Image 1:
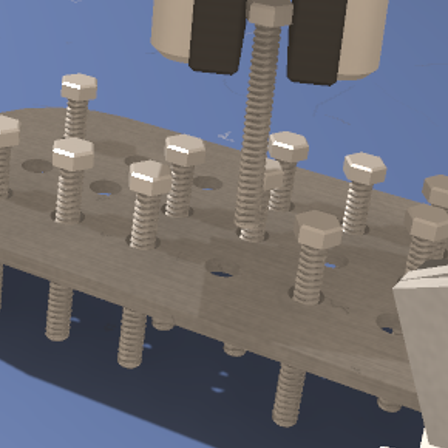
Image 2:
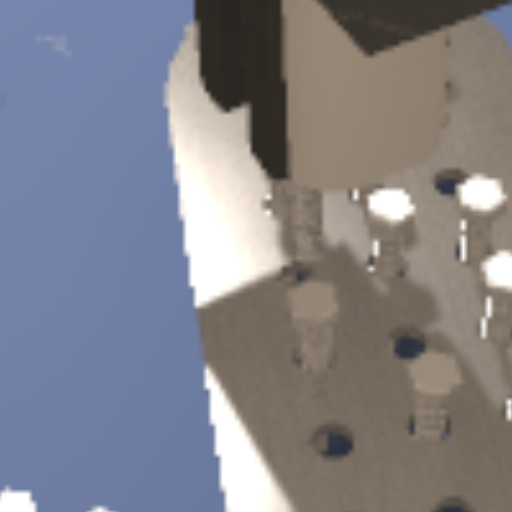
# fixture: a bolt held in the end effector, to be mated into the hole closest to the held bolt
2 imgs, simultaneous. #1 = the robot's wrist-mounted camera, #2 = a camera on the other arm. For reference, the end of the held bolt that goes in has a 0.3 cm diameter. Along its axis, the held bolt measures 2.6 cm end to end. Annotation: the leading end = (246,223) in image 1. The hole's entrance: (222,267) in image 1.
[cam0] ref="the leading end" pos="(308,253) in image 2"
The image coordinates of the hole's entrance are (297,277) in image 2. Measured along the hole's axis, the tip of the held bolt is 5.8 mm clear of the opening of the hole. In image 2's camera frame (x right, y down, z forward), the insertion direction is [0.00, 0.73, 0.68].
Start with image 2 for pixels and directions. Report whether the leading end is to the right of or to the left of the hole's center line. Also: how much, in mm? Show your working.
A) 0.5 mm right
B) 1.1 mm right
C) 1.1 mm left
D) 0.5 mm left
Leading end at (308,253), hole at (297,277)
Gap along the axis ≈ 5.8 mm
Pushed straight in, it lands at (308,289)
Its miss has a component of 10.6 px to the right
Scale that way ≈ 9.76 px/mm
Offset = 10.6 / 9.76 = 1.1 mm
So: B
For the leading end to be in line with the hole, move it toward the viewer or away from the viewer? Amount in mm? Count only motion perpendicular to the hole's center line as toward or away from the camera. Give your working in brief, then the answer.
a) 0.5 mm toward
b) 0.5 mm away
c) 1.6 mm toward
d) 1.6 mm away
Image 2: leading end at (308,253), hole at (297,277)
Image 1: leading end at (246,223), hole at (222,267)
Let g be the gap along the axis, d the offset away from image 2's camera, and s the offset to the right in image 2
s ≈ 1.1 mm
In image 2 it looks 2.4 mm out along the axis: 0.62 g + 0.78 d = 2.4
In image 1 it looks 1.9 mm across the axis (right is positive): -0.89 d + 0.46 s = 1.9
Solving: g = 5.8 mm, d = -1.6 mm
So: d
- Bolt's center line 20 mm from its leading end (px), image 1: (265,54)
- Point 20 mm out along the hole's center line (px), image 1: (246,104)
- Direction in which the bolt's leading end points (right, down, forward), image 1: [-0.09, 0.94, 0.32]
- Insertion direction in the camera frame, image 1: [-0.13, 0.94, 0.33]
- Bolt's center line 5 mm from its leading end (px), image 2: (306,218)
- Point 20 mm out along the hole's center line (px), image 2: (294,142)
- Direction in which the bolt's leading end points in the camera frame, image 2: [0.01, 0.75, 0.66]
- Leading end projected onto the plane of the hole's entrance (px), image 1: (239,268)
